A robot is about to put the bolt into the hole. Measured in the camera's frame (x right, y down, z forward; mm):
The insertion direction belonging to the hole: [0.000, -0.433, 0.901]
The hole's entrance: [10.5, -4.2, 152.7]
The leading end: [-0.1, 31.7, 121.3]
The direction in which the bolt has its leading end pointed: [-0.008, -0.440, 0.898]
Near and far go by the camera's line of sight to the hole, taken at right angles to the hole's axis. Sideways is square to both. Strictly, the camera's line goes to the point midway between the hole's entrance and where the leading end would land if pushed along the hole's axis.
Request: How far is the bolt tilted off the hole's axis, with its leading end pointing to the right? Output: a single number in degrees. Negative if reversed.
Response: -0.4
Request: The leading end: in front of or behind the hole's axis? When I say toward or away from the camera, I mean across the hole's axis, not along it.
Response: behind
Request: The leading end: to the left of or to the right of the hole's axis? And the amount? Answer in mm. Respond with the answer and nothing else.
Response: 11.9 mm left
